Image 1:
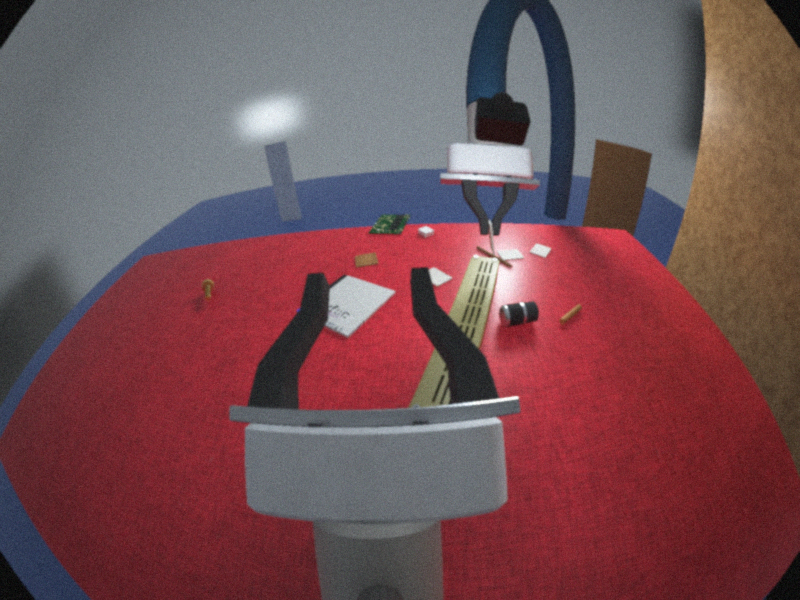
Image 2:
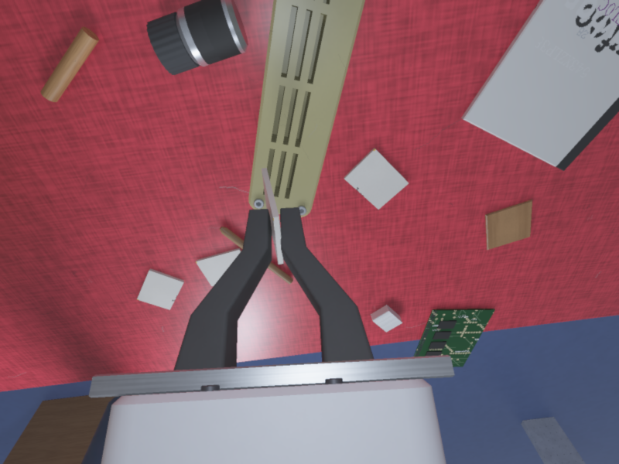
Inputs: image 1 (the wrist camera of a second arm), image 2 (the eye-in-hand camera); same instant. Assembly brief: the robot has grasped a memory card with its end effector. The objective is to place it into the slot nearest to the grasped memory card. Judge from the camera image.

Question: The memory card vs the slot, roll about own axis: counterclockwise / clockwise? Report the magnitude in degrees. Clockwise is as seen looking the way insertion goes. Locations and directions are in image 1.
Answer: Counterclockwise, 14.3 degrees
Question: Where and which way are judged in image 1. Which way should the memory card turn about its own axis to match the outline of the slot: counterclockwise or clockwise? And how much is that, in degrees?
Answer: Clockwise, 14.3 degrees
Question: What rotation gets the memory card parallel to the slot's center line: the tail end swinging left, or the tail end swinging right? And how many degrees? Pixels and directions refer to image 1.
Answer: Right, 10.9 degrees
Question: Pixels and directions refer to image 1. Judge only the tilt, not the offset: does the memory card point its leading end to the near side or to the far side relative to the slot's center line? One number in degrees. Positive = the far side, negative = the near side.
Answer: -7.6
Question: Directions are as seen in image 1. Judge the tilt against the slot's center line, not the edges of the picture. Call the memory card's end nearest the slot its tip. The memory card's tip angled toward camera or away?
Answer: toward
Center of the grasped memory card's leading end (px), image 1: [492, 251]
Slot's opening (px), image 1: [490, 267]
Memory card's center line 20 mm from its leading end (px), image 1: [490, 232]
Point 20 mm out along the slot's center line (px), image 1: [492, 251]
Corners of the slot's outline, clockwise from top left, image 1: [491, 262], [493, 262], [490, 273], [488, 273]
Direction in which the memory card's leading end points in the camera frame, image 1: [0.21, 0.87, 0.44]
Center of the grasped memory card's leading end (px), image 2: [266, 192]
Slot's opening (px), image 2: [268, 172]
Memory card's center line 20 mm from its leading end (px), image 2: [273, 221]
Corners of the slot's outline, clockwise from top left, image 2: [269, 148], [275, 149], [267, 195], [262, 194]
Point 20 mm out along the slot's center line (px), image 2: [266, 191]
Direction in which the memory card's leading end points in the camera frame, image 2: [-0.23, -0.68, 0.69]
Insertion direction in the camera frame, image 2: [-0.07, -0.58, 0.81]
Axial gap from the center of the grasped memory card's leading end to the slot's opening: 21 mm
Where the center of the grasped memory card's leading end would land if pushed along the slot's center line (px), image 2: [268, 172]
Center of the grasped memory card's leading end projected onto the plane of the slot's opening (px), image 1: [490, 268]
